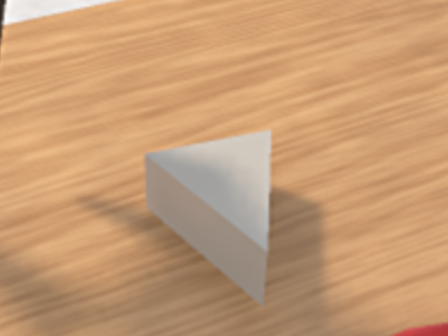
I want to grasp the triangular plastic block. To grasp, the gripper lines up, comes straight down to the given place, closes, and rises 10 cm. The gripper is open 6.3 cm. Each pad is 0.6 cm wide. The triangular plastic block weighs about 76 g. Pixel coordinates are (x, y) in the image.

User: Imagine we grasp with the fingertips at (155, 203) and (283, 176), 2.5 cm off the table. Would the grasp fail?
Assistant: No.
